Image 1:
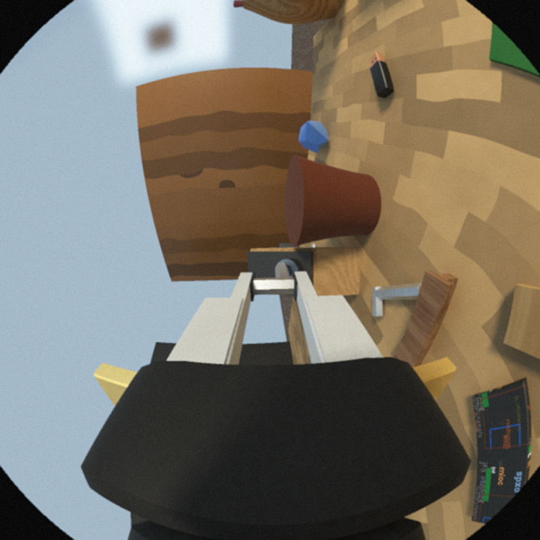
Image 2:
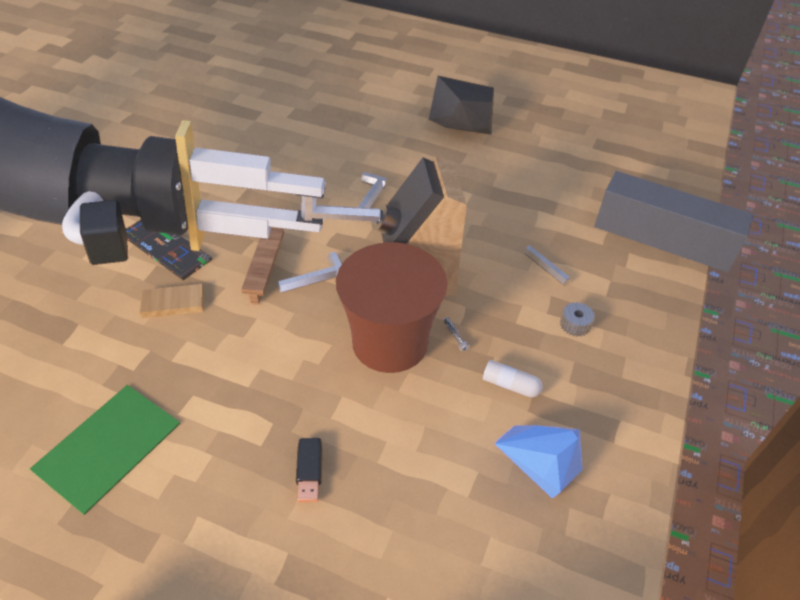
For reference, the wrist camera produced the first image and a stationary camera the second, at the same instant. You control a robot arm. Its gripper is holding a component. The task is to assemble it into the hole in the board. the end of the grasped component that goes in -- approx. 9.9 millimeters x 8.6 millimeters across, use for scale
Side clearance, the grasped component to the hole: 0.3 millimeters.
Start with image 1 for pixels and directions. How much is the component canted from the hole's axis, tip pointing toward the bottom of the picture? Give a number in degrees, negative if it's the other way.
-13

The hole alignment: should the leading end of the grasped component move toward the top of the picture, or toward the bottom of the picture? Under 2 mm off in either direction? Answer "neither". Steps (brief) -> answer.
Tip at (281, 267), hole at (286, 271)
Gap along the axis ≈ 2.0 mm
Pushed straight in, it lands at (282, 267)
Its miss has a component of 5.3 px toward the top of the picture
Scale that way ≈ 1.23 px/mm
Offset = 5.3 / 1.23 = 4.3 mm
Answer: down

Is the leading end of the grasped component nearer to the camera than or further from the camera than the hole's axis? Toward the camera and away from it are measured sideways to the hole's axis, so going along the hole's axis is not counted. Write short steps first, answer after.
Image 1: tip at (281, 267), hole at (286, 271)
Image 2: tip at (379, 215), hole at (378, 216)
Let g be the gap along the axis, d the offset away from image 1's camera, and s the offset downward in image 1
s ≈ -4.3 mm
In image 1 it looks 3.2 mm out along the axis: 0.39 g + 0.92 d + 0.03 s = 3.2
In image 2 it looks -0.3 mm out along the axis: 0.9 g - 0.13 d + 0.41 s = -0.3
Solving: g = 2.0 mm, d = 2.8 mm
Answer: further

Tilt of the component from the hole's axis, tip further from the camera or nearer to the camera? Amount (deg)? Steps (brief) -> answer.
Tip at (281, 267)
50 mm back along its center line: (284, 285)
If it were straight, that would be at (247, 277)
The difference has a component of 28.3 px nearer to the camera
At about 1.5 px/mm, that's 28.3 / 1.5 = 18.9 mm
Its rear end leans asin(18.9 / 50) = 22° that way, so its tip points further from the camera
Answer: 22 degrees further
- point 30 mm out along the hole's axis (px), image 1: (270, 277)
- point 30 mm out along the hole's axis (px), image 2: (342, 203)
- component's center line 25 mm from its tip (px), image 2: (344, 213)
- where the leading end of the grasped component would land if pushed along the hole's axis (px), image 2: (382, 216)

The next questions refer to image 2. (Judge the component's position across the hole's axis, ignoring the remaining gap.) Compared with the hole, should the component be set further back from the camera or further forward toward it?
Further back

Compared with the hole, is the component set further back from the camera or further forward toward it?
Further forward
